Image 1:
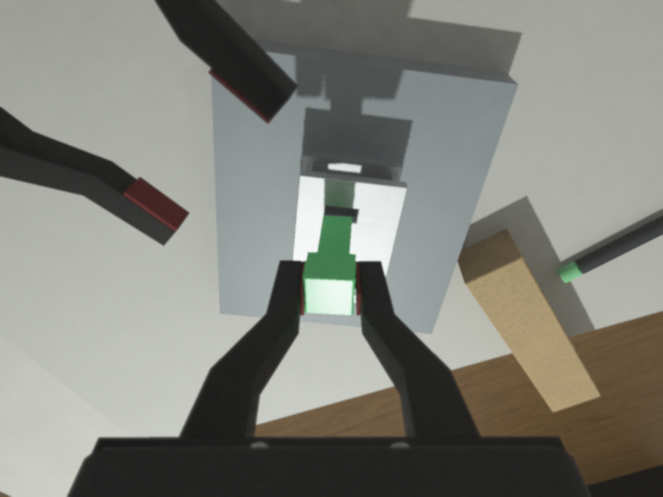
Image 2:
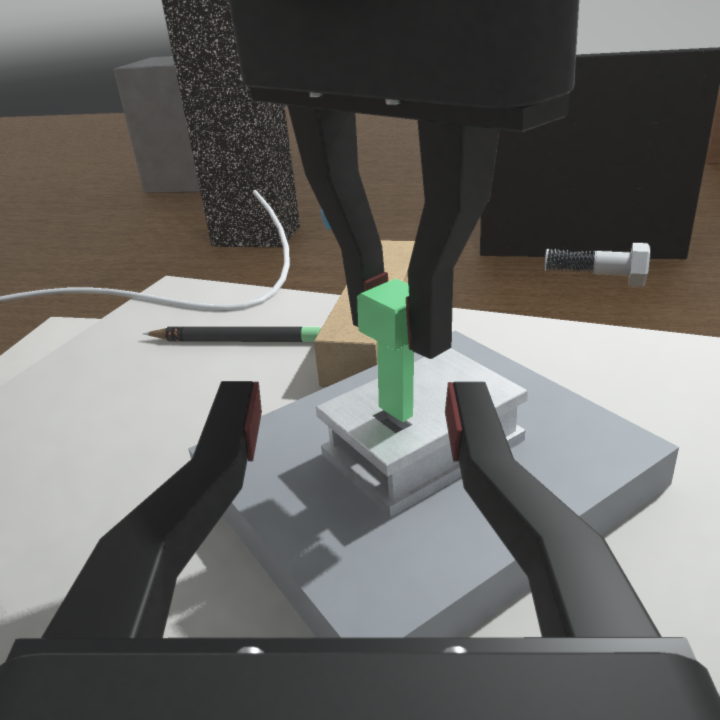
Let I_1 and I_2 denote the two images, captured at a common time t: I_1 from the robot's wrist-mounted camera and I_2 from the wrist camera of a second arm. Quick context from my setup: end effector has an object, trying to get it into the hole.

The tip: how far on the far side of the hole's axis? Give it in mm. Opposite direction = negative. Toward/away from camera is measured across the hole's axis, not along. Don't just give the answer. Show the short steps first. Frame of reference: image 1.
Image 1: tip at (337, 221), hole at (340, 214)
Image 2: tip at (395, 411), hole at (391, 419)
Let g be the gap along the axis, d the offset away from image 1's camera, and s the offset to the right in image 1
s ≈ -1.6 mm
In image 1 it looks 3.1 mm out along the axis: 0.53 g + 0.85 d + 0.01 s = 3.1
In image 2 it looks 3.0 mm out along the axis: 0.81 g + 0.39 d + 0.44 s = 3.0
Solving: g = 4.0 mm, d = 1.2 mm
So: 1.2
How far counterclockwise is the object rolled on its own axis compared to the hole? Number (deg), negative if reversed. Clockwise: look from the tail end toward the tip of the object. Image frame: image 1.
6
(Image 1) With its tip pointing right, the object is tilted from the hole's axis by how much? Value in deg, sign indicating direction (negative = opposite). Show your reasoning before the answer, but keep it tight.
Tip at (337, 221)
50 mm back along its center line: (329, 295)
If it were straight, that would be at (336, 293)
The difference has a component of 7.0 px left
At about 2.68 px/mm, that's 7.0 / 2.68 = 2.6 mm
Its tail end leans asin(2.6 / 50) = 3° that way, so its tip points right
So: 3
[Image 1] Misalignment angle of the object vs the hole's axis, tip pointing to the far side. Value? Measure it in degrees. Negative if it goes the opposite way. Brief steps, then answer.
If it were straight, the object would be seen about 33° from end-on
It's seen about 34° from end-on
Its tail end leans 34 - 33 = 1° to the far side, so its tip points to the near side
So: -1
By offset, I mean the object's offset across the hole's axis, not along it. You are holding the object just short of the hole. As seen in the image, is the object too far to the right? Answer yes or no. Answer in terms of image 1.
No
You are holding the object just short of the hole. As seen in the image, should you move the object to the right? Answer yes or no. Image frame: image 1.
Yes
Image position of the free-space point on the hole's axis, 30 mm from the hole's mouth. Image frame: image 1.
(340, 252)
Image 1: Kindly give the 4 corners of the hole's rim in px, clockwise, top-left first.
(325, 206), (358, 209), (356, 223), (323, 219)
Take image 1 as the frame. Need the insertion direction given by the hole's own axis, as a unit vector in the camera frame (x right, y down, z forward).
[0.01, -0.58, 0.81]
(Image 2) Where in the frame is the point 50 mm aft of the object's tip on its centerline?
(395, 296)
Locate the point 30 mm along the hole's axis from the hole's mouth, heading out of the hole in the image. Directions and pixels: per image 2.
(386, 353)
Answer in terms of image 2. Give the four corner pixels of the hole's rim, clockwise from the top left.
(372, 414), (386, 407), (410, 424), (395, 432)
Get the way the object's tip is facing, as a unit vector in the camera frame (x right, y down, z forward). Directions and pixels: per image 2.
[0.03, 0.84, 0.54]
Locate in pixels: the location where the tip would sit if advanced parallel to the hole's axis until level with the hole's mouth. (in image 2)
(396, 419)
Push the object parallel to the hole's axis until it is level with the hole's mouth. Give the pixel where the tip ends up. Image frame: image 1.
(337, 216)
